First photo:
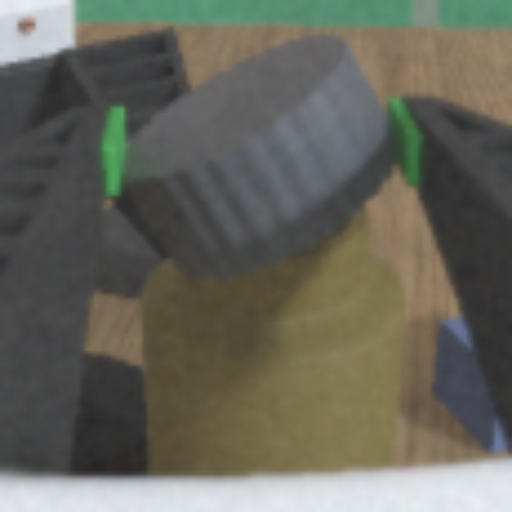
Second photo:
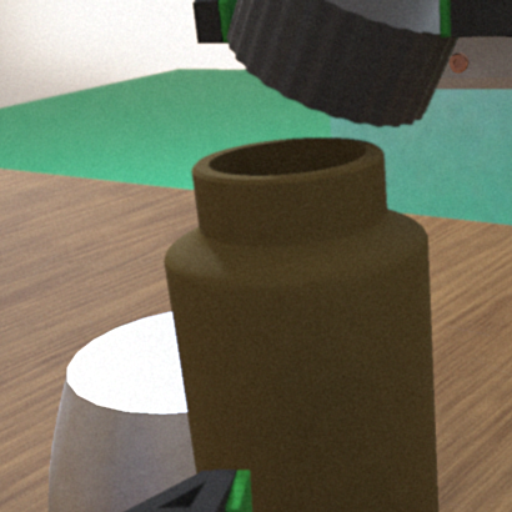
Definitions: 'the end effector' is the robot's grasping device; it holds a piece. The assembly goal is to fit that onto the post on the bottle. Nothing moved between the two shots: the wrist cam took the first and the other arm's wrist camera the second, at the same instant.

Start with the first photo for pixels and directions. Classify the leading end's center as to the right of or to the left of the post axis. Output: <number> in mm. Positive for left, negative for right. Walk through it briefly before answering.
Leading end at (285, 199), post at (273, 214)
Gap along the axis ≈ 10.4 mm
Pushed straight on, it lands at (284, 265)
Its miss has a component of 11.3 px right
Scale that way ≈ 6.73 px/mm
Offset = 11.3 / 6.73 = 1.7 mm
Answer: -1.7
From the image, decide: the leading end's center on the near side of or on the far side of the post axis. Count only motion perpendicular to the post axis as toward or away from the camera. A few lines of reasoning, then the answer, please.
The first photo: leading end at (285, 199), post at (273, 214)
The second photo: leading end at (328, 71), post at (287, 156)
Let g be the gap along the axis, d the offset away from the first photo's camera, and s the offset to the right in the first photo
s ≈ 1.7 mm
In the first photo it looks 2.0 mm out along the axis: 0.9 g + 0.43 d = 2.0
In the second photo it looks 13.2 mm out along the axis: 0.98 g - 0.17 d + 0.11 s = 13.2
Solving: g = 10.3 mm, d = -17.0 mm
Answer: near side
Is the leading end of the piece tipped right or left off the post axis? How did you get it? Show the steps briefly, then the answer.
Leading end at (285, 199)
10 mm back along its center line: (250, 139)
If it were straight, that would be at (285, 131)
The difference has a component of 35.0 px left
At about 7.45 px/mm, that's 35.0 / 7.45 = 4.7 mm
Its back end leans asin(4.7 / 10) = 28° that way, so its leading end points right
Answer: right
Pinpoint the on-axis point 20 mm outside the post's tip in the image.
(273, 93)
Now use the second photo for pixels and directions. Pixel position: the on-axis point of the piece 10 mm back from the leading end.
(349, 14)
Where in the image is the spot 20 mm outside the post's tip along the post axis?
(274, 22)
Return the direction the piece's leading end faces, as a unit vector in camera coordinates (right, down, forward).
[-0.33, 0.73, 0.59]
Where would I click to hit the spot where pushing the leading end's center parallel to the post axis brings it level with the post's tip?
(333, 133)
